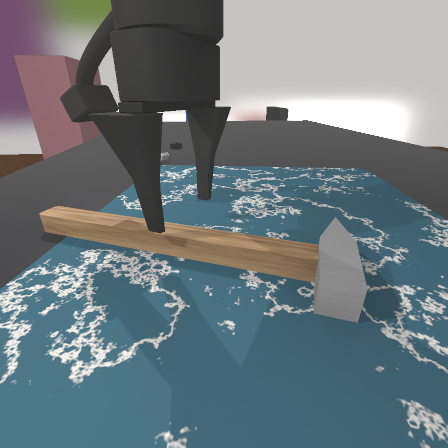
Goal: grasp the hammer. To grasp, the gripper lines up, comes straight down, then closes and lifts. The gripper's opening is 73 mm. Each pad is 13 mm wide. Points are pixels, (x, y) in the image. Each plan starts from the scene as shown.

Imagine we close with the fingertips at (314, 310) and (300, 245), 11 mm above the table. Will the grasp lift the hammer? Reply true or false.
true

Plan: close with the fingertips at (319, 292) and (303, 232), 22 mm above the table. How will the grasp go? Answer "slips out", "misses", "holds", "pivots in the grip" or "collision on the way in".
slips out

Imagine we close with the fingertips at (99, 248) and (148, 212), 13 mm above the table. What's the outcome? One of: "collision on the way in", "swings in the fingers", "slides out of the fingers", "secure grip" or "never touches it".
swings in the fingers

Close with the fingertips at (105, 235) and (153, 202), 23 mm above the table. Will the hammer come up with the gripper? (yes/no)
no

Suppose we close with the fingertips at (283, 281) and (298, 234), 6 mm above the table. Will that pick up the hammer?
Yes.

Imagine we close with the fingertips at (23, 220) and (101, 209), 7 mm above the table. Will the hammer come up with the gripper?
No.

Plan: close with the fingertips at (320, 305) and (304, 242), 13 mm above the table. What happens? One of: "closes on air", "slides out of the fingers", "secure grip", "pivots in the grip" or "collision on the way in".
secure grip

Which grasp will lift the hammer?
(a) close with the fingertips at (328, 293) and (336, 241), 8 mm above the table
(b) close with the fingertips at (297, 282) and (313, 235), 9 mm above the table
(b)

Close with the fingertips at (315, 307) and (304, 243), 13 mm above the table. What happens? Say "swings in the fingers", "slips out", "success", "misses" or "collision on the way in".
success

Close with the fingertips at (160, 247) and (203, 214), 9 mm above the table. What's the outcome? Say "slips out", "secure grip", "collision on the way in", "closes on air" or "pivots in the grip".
pivots in the grip

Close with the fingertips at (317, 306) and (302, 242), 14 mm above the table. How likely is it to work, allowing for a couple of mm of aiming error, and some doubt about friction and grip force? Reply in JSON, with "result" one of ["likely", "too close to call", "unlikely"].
{"result": "likely"}
